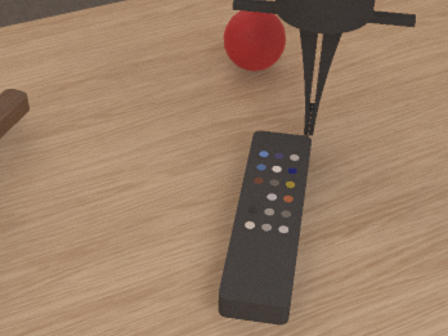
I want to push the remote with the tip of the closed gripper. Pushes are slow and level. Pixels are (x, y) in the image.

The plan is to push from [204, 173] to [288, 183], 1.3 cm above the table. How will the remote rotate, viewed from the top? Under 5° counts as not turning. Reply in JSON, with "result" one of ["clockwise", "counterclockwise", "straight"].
{"result": "clockwise"}
